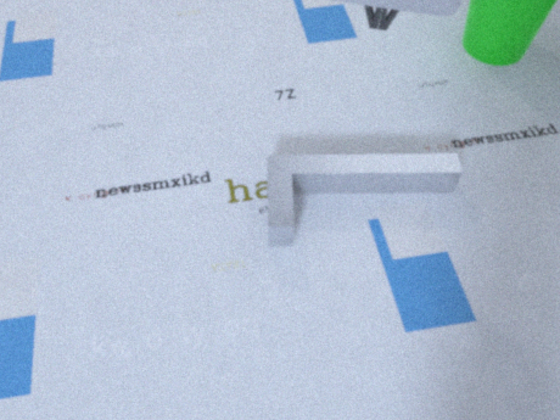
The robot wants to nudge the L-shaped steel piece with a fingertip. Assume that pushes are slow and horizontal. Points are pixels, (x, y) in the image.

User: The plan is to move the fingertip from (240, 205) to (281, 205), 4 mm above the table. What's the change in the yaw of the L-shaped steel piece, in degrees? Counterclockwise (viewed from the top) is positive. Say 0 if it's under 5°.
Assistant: 0
